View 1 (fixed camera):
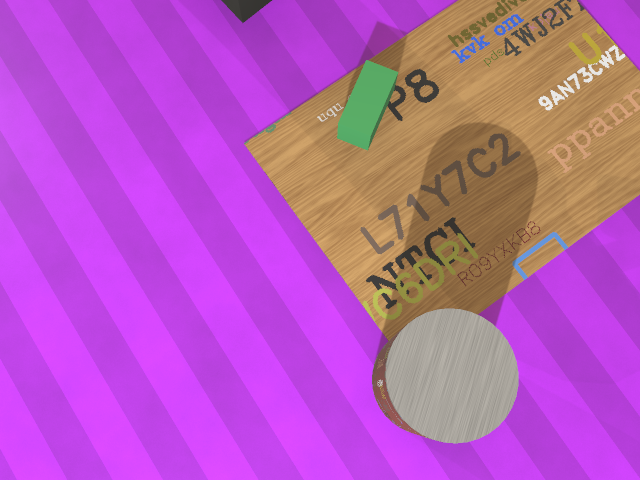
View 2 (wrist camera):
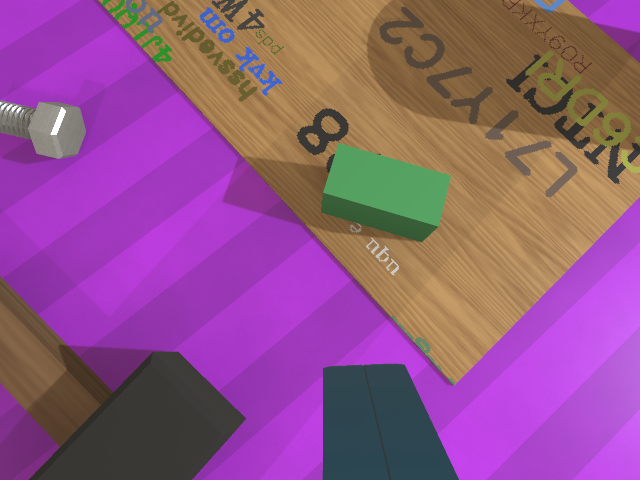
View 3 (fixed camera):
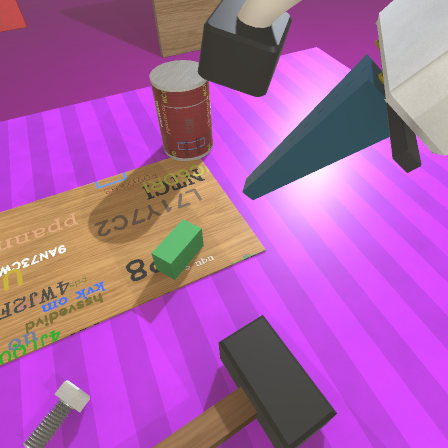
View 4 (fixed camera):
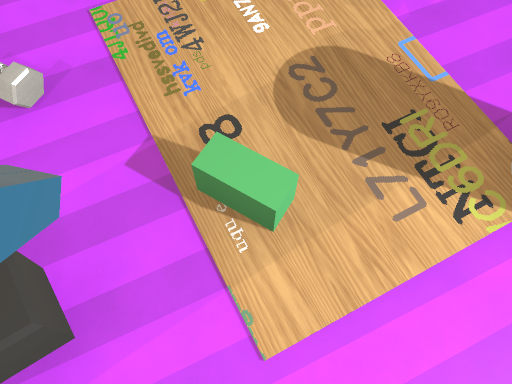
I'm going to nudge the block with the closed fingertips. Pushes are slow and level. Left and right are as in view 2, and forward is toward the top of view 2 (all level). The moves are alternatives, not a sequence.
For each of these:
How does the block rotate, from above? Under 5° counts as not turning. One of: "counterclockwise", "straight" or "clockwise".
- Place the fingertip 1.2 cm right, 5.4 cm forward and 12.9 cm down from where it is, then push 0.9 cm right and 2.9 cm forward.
clockwise
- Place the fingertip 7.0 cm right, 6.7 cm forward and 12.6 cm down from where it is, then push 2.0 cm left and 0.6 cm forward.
straight
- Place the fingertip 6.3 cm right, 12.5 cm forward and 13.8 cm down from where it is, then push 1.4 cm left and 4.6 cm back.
clockwise
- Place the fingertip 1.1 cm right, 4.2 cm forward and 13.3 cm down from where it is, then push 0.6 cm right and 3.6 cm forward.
clockwise
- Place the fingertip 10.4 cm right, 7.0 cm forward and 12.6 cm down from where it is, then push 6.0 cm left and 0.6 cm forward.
straight
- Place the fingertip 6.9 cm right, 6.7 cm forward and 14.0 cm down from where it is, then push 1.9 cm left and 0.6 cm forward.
straight
